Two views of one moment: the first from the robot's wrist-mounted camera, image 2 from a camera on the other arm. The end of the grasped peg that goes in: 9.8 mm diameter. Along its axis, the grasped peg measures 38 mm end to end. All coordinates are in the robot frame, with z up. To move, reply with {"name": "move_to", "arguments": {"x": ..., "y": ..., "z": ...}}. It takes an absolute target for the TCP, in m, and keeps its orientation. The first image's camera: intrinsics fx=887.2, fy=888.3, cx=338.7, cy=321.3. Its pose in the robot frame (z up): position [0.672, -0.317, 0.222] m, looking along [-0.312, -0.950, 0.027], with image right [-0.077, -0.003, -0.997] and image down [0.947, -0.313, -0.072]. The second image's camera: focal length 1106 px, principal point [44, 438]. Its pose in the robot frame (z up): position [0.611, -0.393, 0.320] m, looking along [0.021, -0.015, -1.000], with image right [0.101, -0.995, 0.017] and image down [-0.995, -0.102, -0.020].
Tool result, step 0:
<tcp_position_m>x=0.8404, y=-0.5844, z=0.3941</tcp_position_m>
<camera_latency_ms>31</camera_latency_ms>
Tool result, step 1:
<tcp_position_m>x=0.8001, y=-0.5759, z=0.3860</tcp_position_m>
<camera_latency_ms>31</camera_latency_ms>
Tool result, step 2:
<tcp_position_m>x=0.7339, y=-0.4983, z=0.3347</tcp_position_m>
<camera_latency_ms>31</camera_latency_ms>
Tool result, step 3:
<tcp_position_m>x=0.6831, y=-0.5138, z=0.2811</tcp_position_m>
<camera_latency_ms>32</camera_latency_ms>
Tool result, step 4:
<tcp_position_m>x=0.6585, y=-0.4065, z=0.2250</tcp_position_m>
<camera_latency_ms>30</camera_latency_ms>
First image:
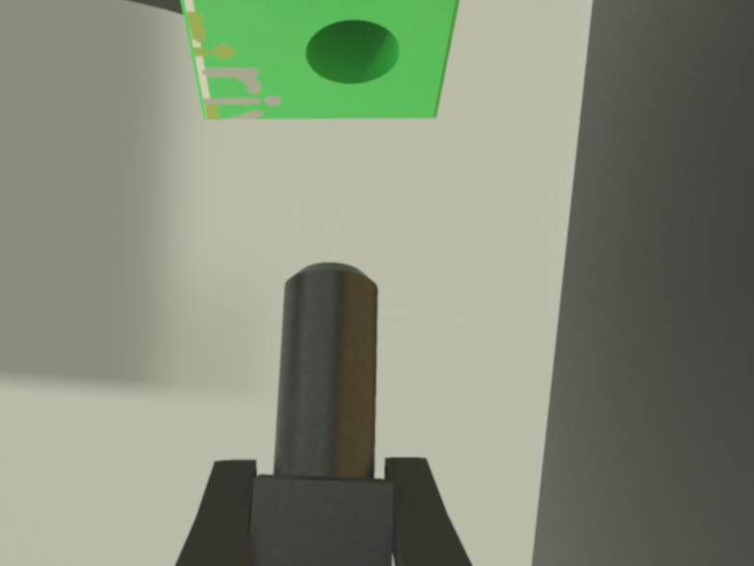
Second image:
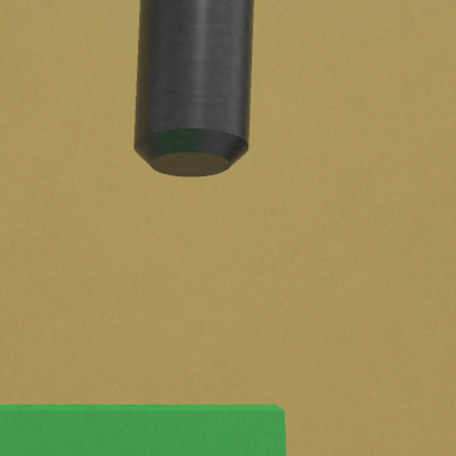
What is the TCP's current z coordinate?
0.2250 m
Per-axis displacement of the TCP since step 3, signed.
x=-0.0246, y=0.1073, z=-0.0561
